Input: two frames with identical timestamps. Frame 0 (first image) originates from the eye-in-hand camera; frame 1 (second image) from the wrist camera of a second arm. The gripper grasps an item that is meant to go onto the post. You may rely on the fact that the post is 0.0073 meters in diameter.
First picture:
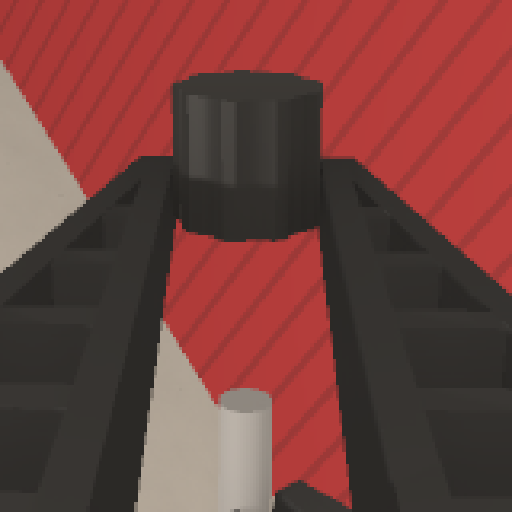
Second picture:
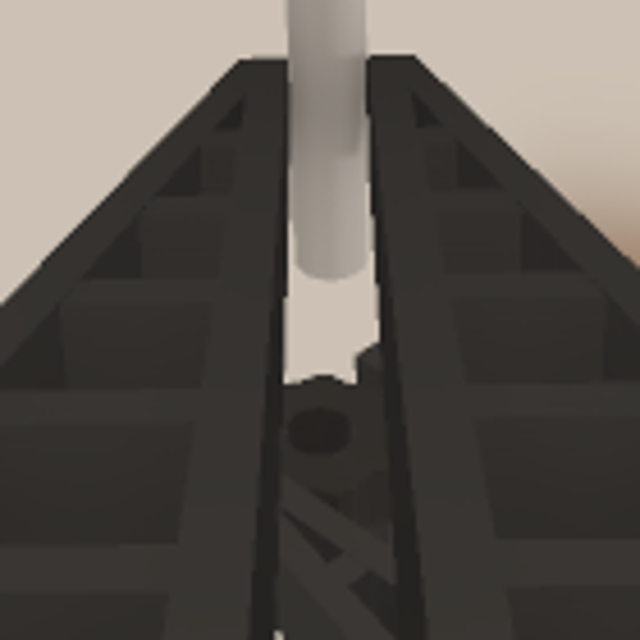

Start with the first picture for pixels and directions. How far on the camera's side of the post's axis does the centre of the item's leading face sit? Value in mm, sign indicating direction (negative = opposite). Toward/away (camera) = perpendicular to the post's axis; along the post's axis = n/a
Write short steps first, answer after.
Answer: The first picture: leading end at [247, 219], post at [245, 400]
The second picture: leading end at [319, 431], post at [331, 257]
Let g be the gap along the axis, d the offset away from the first picture's camera, and s the offset to the right in the first picture
s ≈ 0.0 mm
In the first picture it looks 23.5 mm out along the axis: 0.89 g + 0.45 d = 23.5
In the second picture it looks 18.9 mm out along the axis: 0.8 g - 0.45 d + 0.4 s = 18.9
Solving: g = 25.1 mm, d = 2.6 mm
Answer: -2.6

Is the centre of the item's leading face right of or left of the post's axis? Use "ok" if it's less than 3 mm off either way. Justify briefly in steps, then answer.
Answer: Leading end at [247, 219], post at [245, 400]
Gap along the axis ≈ 25.1 mm
Pushed straight on, it lands at [246, 392]
Its miss has a component of 0.4 px right
Scale that way ≈ 7.36 px/mm
Offset = 0.4 / 7.36 = 0.1 mm
Answer: ok
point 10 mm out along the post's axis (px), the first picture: [246, 332]
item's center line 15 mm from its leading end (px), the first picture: [248, 107]
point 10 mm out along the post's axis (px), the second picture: [332, 334]
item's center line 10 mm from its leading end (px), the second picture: [321, 497]
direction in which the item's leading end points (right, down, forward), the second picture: [-0.03, -0.83, -0.55]
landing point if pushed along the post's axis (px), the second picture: [314, 247]
